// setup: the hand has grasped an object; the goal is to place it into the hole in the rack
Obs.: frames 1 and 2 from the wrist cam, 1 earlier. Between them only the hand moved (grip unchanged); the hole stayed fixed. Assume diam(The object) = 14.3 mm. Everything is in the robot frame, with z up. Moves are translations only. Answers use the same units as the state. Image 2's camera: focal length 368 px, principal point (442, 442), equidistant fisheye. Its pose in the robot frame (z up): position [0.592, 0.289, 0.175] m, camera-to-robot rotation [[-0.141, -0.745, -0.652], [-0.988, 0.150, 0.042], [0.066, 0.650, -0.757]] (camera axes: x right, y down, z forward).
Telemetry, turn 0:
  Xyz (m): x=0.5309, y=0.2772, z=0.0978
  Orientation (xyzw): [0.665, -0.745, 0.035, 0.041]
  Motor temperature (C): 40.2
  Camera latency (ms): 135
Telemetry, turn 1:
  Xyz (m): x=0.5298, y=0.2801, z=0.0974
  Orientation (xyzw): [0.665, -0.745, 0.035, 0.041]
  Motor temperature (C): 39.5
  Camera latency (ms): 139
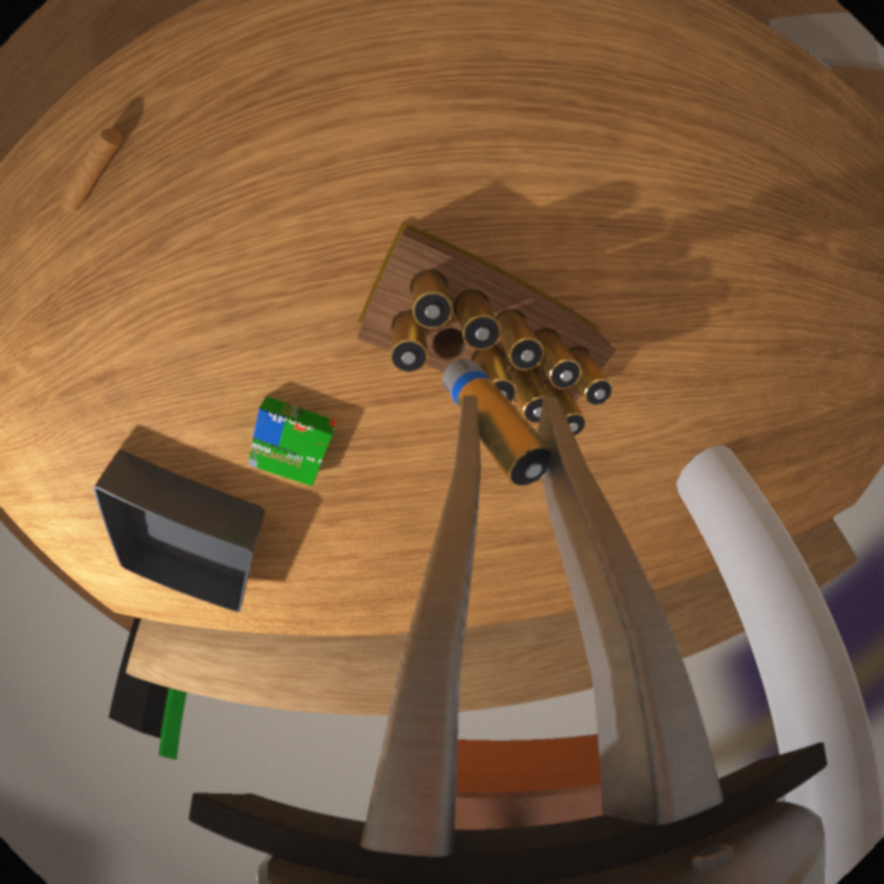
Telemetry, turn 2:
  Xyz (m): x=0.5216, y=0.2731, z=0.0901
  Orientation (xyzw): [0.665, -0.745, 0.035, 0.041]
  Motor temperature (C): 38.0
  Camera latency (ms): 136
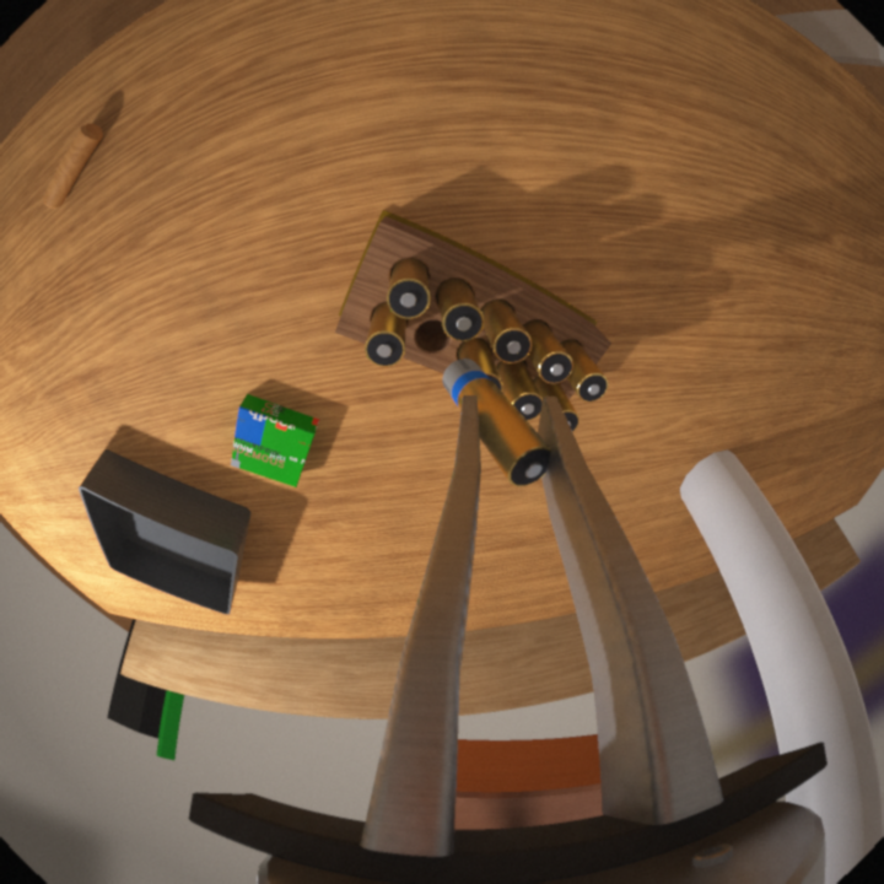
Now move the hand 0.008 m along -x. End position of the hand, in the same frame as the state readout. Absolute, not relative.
x=0.5136, y=0.2731, z=0.0901
